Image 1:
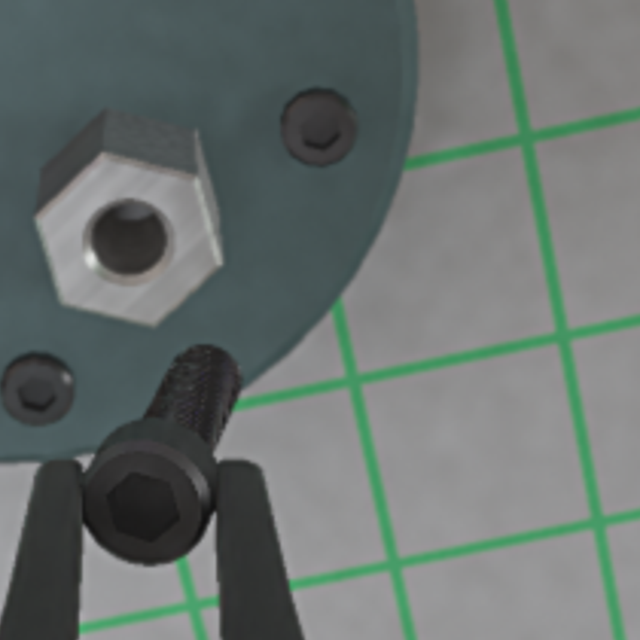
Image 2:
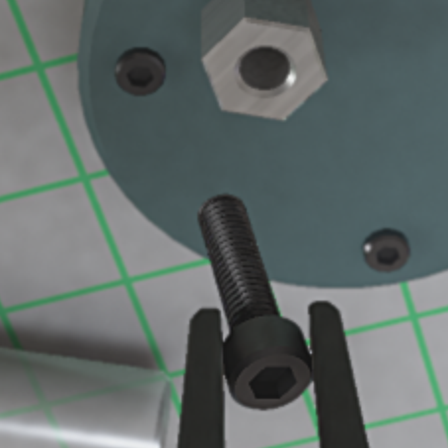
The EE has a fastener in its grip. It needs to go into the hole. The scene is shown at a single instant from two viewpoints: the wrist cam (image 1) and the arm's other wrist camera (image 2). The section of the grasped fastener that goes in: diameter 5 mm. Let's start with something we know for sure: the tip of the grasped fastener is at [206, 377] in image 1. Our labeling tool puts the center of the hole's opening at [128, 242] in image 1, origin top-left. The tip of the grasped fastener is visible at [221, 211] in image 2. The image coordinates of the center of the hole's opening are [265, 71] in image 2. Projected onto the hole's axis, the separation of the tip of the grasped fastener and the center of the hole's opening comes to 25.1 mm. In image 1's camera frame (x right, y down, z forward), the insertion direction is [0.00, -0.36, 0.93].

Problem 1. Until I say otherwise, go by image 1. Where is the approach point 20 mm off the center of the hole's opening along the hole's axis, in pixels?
[126, 347]
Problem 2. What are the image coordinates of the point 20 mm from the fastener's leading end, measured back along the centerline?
[151, 490]
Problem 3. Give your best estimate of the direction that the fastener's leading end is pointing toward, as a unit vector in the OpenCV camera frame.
[0.18, -0.28, 0.94]
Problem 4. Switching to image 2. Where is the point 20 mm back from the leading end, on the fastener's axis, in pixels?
[266, 360]
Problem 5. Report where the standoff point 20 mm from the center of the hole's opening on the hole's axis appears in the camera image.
[272, 177]
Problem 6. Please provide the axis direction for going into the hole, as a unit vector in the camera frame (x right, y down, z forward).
[-0.04, -0.46, 0.89]
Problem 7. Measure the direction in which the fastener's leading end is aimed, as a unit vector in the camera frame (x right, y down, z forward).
[-0.22, -0.51, 0.83]
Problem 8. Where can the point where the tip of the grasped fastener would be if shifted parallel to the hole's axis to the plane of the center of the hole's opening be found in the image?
[218, 74]
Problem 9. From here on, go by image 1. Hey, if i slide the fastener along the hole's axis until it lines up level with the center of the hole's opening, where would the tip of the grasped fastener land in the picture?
[199, 242]
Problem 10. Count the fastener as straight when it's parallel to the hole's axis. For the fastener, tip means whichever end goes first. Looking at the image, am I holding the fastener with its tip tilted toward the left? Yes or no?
No
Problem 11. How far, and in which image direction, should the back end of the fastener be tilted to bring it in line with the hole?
10° to the right
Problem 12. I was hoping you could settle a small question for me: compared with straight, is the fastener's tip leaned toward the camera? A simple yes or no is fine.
No
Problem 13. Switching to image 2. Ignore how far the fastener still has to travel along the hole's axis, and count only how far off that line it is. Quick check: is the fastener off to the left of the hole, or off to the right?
It's off to the left.
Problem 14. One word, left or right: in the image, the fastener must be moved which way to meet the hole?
right
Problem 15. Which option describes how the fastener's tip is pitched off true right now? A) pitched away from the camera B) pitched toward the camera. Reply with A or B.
B
